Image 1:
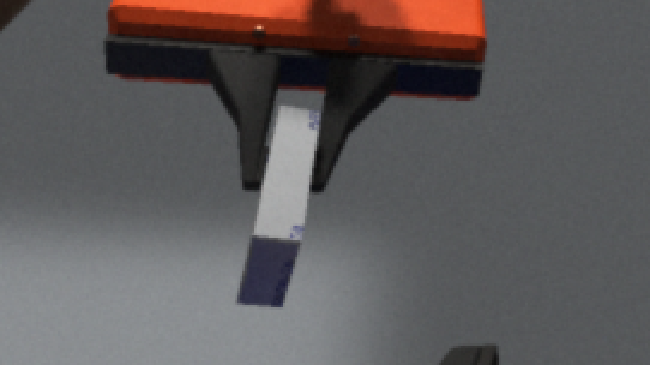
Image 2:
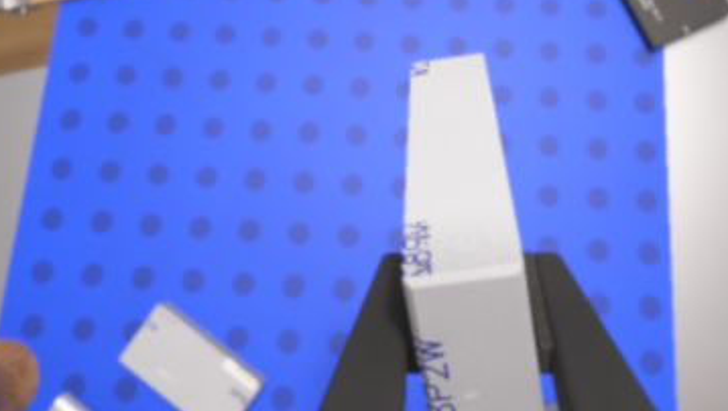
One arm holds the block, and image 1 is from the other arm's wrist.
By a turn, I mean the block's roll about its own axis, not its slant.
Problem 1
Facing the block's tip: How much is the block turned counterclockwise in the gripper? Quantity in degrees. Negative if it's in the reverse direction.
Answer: -8.8
